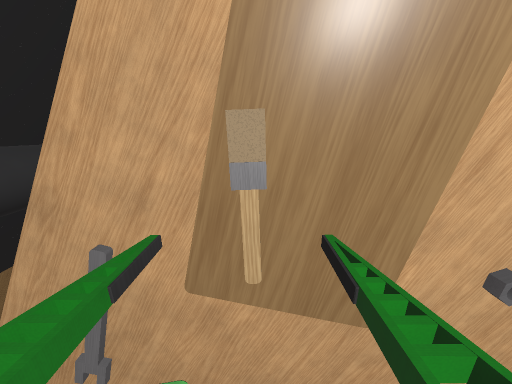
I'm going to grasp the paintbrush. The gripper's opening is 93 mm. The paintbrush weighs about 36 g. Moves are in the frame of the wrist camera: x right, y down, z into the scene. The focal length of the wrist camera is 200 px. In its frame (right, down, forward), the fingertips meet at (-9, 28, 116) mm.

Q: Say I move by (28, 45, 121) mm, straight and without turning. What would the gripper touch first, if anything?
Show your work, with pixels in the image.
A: Path of the gripper's tip: (241, 240) to (272, 253)
Height above the table: 91 mm to -13 mm
After 116 mm, a finger hits the table at (228, 249).
Answer: The table
